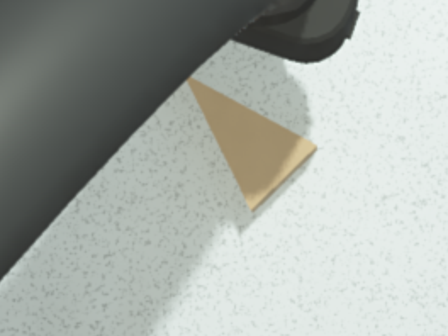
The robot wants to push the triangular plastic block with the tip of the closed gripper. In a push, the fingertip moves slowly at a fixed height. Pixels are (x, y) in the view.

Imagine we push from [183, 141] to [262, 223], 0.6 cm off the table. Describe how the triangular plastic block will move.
It slides, and turns counterclockwise by about 10° (seen from above).
